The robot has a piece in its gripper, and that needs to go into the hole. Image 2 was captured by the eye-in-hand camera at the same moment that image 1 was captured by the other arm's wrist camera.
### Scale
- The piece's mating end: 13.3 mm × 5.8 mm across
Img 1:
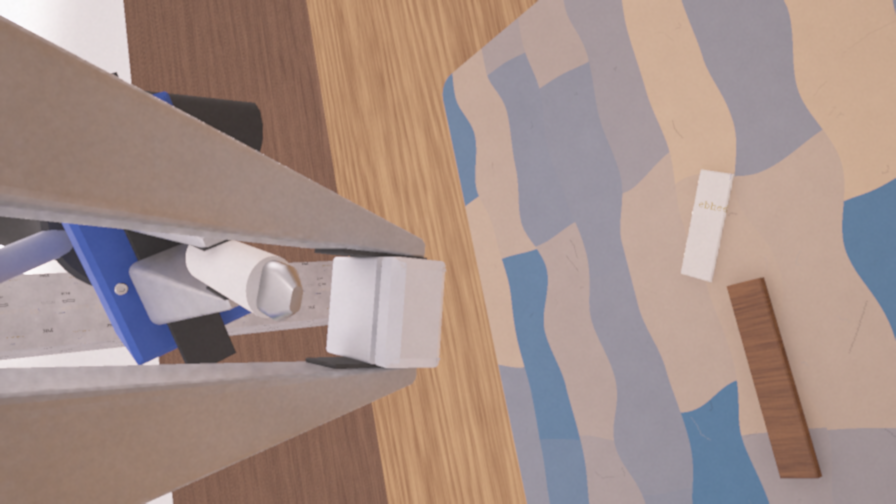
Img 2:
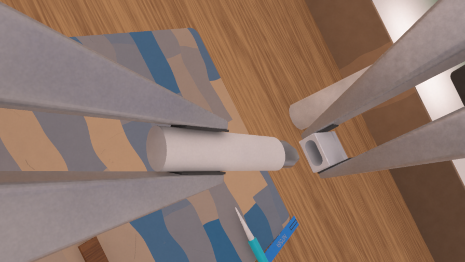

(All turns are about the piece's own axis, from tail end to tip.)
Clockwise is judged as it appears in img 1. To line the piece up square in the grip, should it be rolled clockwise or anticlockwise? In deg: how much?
31.3° anticlockwise

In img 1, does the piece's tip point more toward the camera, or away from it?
Toward

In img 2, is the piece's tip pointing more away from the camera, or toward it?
Away

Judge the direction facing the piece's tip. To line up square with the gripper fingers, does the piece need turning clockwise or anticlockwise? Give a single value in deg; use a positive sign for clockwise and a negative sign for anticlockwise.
-31.3
